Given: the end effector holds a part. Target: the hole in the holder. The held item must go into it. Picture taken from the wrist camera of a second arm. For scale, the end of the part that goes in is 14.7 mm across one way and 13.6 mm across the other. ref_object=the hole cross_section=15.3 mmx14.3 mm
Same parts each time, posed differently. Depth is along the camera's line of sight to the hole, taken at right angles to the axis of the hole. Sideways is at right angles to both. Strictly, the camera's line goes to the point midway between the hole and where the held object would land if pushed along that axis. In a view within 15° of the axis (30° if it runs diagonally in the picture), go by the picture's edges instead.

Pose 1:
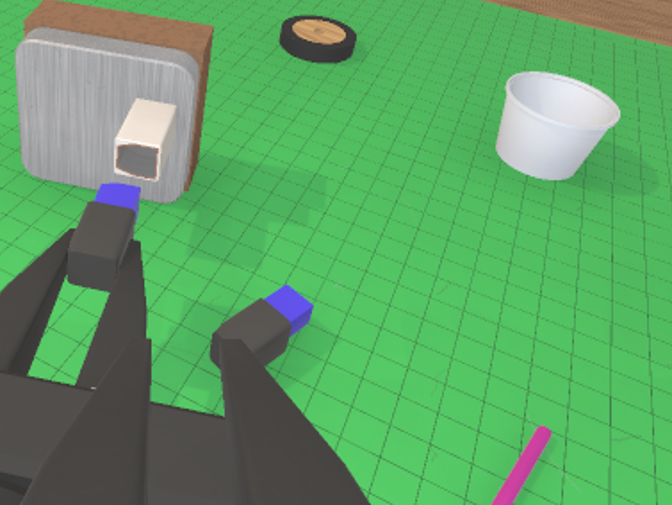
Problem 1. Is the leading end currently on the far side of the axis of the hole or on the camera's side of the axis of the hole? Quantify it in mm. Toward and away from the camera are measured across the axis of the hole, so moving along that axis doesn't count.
0.1 mm to the far side
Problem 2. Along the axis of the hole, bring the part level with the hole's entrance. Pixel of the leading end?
(136, 160)

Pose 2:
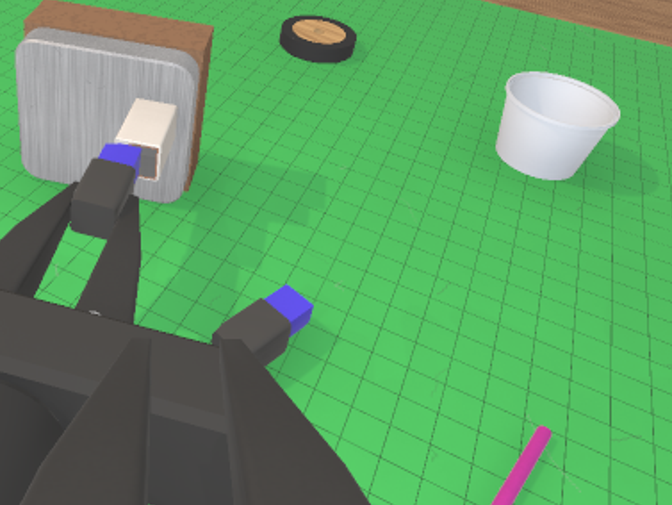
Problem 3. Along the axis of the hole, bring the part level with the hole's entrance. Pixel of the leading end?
(122, 157)

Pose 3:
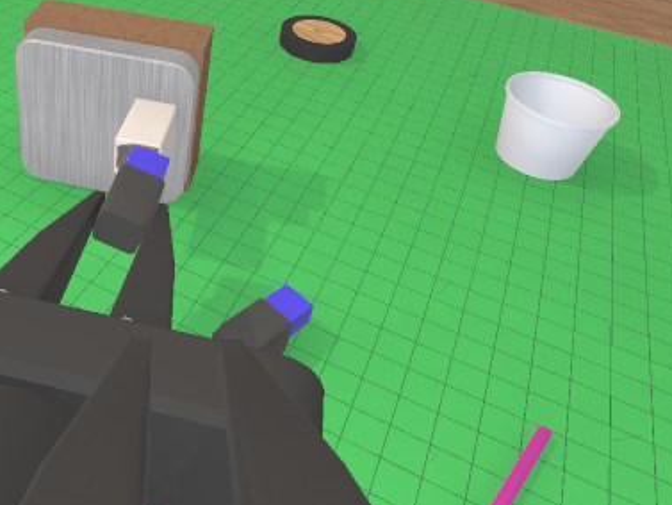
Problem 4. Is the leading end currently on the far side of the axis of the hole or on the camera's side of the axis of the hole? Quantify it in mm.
7.0 mm to the camera's side
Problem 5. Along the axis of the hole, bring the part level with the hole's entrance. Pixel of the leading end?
(151, 151)

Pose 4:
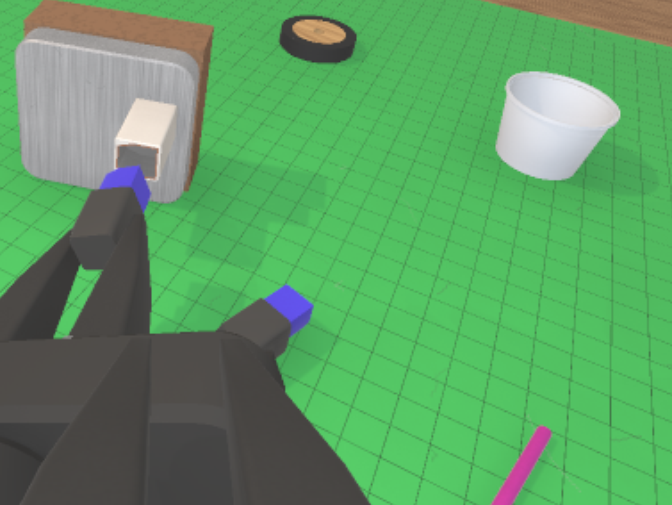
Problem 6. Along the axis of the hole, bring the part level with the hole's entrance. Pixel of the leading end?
(137, 160)

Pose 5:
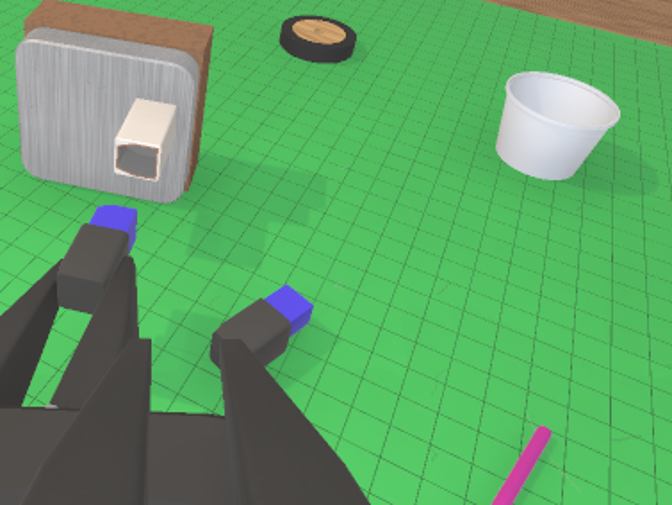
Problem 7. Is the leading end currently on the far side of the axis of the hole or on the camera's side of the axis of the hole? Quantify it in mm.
4.8 mm to the far side
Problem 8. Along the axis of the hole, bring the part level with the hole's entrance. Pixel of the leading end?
(138, 171)

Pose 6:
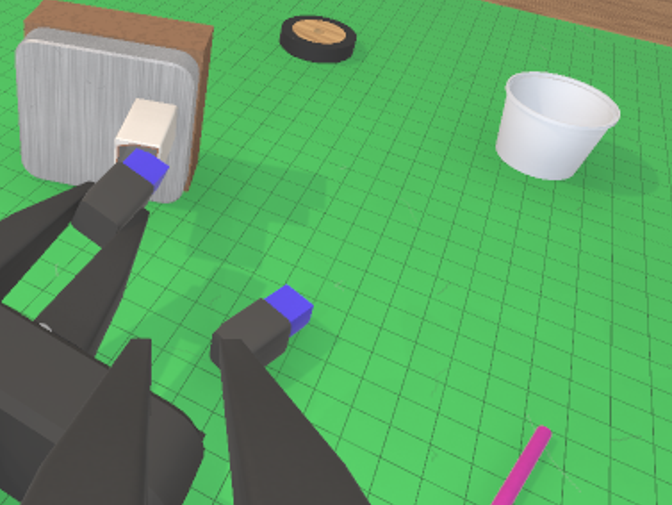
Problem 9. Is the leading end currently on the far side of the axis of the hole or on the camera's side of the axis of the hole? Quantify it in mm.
3.4 mm to the camera's side
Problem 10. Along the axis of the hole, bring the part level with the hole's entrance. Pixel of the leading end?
(151, 159)
